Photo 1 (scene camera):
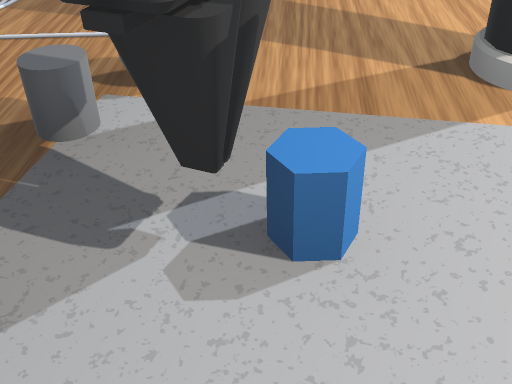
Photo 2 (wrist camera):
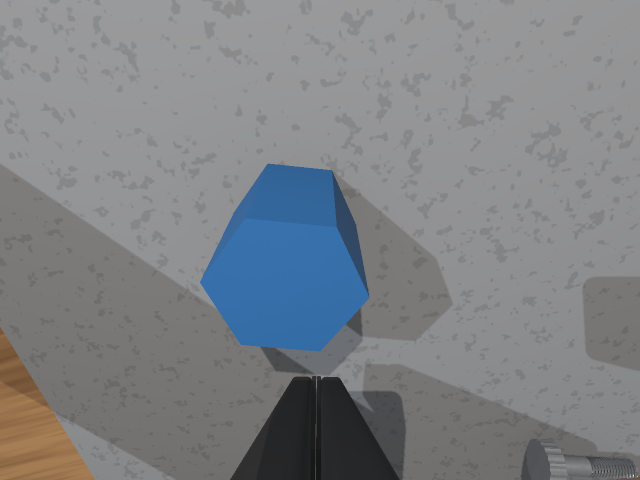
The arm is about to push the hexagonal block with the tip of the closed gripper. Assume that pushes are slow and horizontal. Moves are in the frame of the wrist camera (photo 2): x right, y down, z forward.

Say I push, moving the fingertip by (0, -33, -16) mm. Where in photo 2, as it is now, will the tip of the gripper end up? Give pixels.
(315, 295)

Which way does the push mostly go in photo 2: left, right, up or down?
up

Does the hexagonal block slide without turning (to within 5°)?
No.

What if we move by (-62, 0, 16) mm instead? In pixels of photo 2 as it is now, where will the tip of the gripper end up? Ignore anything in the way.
(139, 378)

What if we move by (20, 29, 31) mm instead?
(369, 441)
